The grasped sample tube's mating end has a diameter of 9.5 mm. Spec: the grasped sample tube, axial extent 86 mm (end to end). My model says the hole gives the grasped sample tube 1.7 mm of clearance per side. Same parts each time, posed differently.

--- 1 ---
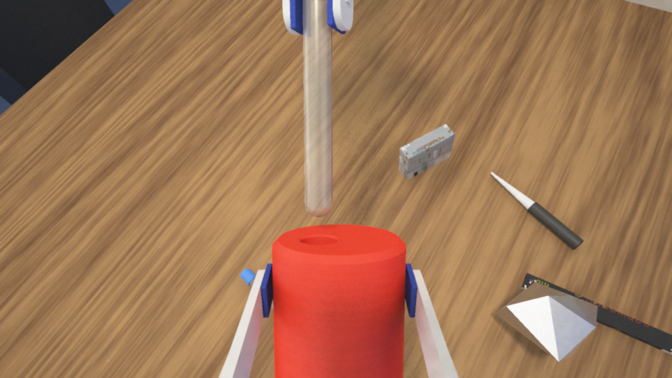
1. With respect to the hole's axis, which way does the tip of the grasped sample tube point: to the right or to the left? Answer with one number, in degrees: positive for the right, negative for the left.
0

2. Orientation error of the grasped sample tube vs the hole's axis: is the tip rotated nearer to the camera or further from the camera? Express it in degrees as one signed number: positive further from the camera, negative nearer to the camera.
0

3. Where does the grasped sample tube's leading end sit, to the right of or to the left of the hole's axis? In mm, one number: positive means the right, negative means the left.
0.0
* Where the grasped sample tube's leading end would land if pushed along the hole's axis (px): (319, 239)
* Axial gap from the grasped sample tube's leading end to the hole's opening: 8.1 mm

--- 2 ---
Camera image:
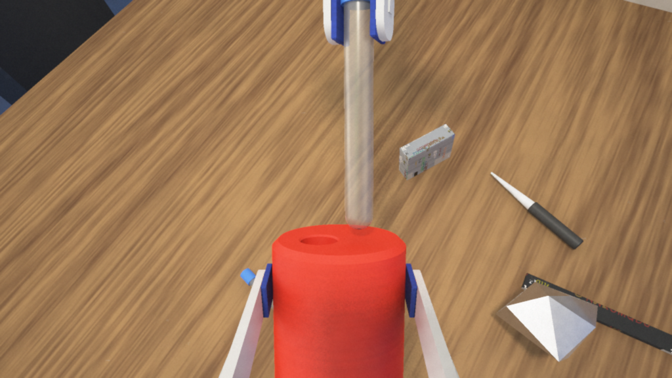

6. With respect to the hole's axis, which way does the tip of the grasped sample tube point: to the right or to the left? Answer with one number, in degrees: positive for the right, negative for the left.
0

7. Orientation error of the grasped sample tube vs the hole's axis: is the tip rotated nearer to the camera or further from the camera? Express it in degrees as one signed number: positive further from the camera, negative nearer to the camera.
0

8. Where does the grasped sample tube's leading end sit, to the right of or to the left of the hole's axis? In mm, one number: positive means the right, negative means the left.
13.8
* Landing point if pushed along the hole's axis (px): (359, 241)
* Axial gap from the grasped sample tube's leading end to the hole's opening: 4.4 mm
